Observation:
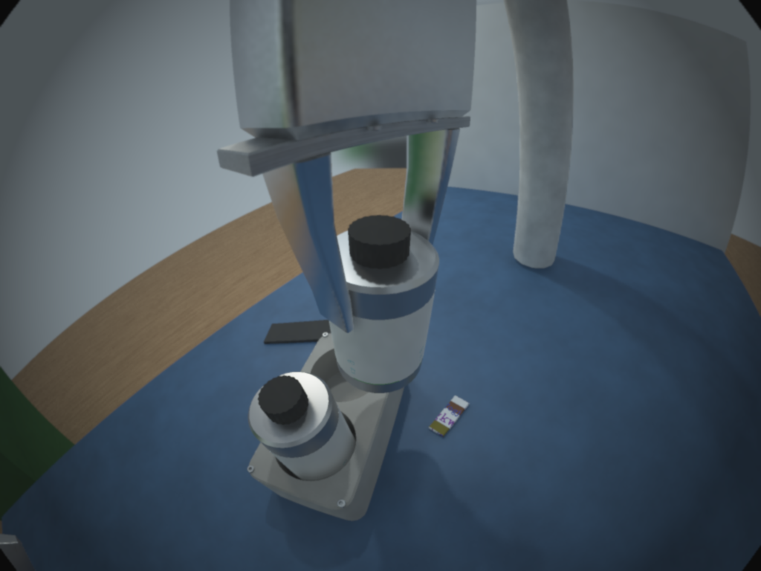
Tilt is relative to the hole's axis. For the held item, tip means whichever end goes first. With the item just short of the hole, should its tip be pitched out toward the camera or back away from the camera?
Out toward the camera

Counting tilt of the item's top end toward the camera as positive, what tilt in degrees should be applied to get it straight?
-8°

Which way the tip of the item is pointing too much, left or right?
It points too much to the left.

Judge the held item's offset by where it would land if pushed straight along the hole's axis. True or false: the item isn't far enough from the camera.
True

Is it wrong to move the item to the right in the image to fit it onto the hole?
Yes

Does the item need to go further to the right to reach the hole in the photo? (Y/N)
N

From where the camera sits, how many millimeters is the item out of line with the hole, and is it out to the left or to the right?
27.2 mm, to the right
